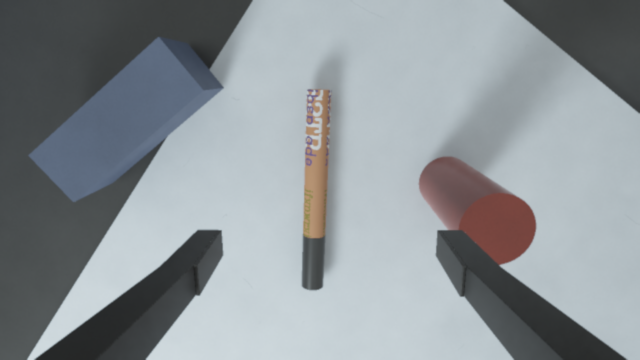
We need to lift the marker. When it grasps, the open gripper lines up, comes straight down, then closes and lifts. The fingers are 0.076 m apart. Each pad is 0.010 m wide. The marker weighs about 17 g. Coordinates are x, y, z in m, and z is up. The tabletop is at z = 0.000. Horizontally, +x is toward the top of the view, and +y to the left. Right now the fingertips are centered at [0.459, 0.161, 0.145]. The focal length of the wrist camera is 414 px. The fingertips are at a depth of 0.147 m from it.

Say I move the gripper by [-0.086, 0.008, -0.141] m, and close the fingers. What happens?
It's held firmly, and lifts cleanly.

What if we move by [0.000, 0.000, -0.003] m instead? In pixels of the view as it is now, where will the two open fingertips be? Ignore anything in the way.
[225, 239] and [433, 239]

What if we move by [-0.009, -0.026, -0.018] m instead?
[299, 247] and [489, 247]
